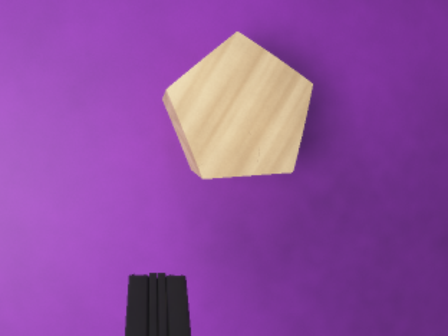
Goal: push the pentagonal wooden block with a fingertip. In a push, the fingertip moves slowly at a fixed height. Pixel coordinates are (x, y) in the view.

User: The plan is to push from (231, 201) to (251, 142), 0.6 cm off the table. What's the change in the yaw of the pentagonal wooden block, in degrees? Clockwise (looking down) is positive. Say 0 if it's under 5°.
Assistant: -11
